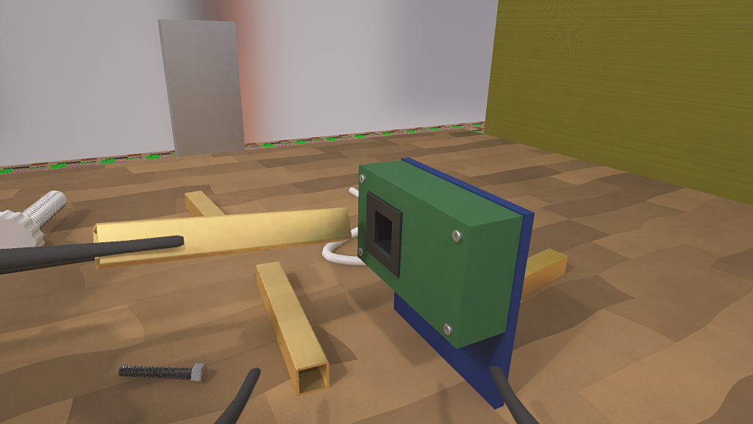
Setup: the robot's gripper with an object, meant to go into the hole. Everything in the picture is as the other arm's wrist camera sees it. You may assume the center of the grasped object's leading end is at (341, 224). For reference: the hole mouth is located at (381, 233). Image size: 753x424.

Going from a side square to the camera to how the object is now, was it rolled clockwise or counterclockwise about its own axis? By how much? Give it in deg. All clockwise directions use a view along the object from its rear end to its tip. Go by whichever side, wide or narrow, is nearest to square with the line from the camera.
Counterclockwise, 6°
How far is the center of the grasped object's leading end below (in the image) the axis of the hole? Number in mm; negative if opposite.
-7.3
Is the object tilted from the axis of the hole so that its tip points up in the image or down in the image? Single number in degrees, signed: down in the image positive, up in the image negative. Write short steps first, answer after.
Tip at (341, 224)
50 mm back along its center line: (240, 234)
If it were straight, that would be at (236, 243)
The difference has a component of 8.0 px up in the image
At about 2.34 px/mm, that's 8.0 / 2.34 = 3.4 mm
Its rear end leans asin(3.4 / 50) = 4° that way, so its tip points down in the image
Answer: 4
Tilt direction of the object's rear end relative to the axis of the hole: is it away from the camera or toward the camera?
Toward
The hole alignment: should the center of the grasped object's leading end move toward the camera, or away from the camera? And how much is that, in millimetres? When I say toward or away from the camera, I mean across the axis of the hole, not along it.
Toward, 16.8 mm
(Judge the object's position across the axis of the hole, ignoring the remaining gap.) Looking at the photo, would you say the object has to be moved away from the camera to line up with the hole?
No
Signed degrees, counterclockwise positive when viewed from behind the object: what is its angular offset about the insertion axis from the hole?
+29
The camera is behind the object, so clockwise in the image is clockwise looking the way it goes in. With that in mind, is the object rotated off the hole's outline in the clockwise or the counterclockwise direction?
It's rotated off in the counterclockwise direction.
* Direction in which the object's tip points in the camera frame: [0.80, -0.06, 0.60]
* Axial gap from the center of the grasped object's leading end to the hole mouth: 11.8 mm
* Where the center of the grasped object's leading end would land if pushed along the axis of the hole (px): (363, 221)
